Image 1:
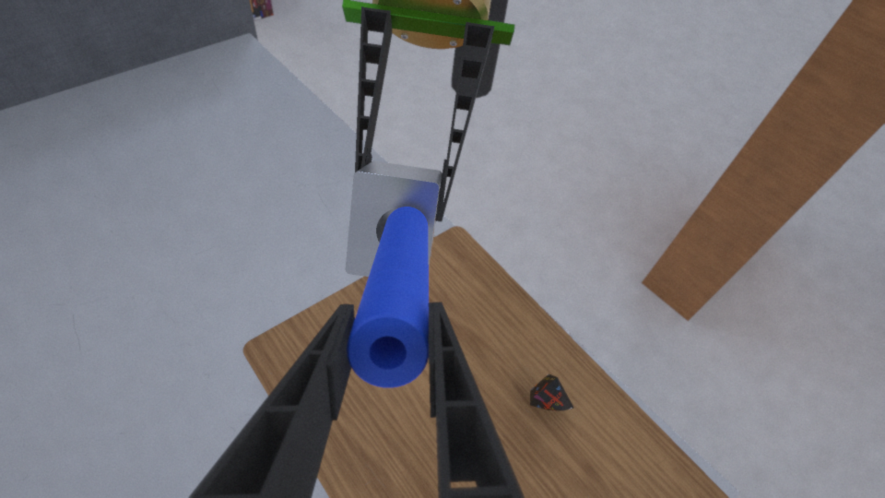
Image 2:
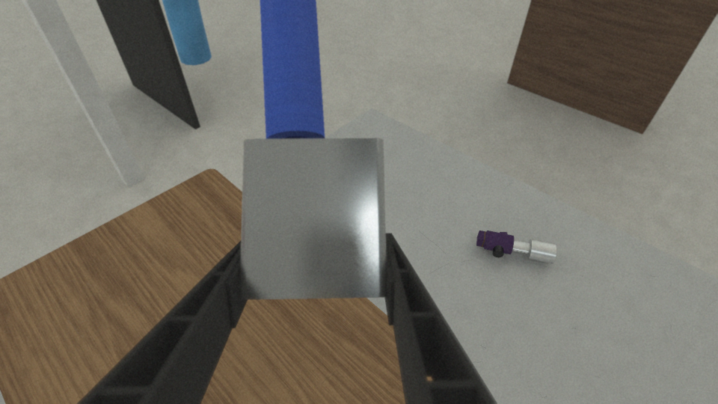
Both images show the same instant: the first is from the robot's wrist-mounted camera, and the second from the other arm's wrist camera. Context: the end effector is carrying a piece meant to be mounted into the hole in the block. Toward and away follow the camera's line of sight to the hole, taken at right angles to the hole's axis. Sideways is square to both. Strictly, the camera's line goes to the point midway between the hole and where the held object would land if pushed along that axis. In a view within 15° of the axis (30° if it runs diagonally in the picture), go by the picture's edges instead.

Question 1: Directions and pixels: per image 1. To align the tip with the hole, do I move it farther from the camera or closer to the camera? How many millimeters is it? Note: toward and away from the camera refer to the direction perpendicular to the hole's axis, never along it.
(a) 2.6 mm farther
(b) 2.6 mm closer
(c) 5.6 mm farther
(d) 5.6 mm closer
c
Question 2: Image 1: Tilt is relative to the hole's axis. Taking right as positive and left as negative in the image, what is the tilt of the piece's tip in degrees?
-3.4°
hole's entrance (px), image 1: [400, 231]
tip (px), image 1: [406, 227]
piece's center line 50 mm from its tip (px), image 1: [402, 256]
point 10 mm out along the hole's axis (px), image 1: [398, 236]
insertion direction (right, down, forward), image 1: [0.03, -0.28, 0.96]
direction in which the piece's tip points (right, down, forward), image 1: [-0.03, -0.29, 0.96]
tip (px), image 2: [295, 140]
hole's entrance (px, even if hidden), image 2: [307, 160]
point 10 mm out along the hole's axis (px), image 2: [307, 135]
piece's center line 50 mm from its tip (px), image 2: [289, 17]
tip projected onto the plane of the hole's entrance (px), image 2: [295, 157]
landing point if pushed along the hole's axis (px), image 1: [408, 224]
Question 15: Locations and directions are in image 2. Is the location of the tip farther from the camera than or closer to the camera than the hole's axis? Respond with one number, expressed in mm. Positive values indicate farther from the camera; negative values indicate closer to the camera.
-4.3
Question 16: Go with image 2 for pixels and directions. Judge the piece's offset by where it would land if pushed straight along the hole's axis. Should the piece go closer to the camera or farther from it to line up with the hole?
Farther
